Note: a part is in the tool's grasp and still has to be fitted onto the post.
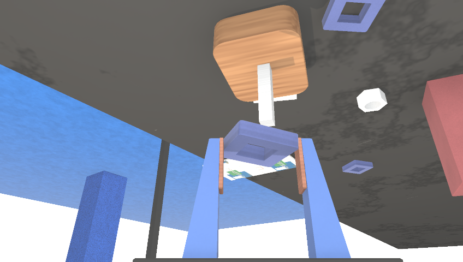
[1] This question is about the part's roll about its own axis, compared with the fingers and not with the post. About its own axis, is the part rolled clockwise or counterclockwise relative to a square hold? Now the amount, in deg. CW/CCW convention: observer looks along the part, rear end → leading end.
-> clockwise, 20.5°
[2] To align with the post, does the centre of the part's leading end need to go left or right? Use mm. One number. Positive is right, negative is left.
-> 5.4
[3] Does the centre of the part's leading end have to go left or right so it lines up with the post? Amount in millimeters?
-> right, 5.4 mm
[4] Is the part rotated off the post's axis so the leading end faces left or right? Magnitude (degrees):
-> right, 3.7°
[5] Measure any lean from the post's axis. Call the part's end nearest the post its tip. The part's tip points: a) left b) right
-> b
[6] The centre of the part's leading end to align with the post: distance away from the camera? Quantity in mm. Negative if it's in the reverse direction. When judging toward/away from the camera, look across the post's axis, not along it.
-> 32.0
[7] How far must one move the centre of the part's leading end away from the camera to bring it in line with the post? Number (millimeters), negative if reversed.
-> 32.0
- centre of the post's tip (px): (267, 123)
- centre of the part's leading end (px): (257, 138)
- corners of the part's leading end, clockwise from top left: (240, 119), (299, 133), (270, 154), (219, 143)
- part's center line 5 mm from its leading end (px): (256, 149)
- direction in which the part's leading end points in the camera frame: [0.08, -0.89, 0.45]
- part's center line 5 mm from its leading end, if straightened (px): (257, 149)
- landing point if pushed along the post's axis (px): (255, 92)
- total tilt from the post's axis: 3.8°
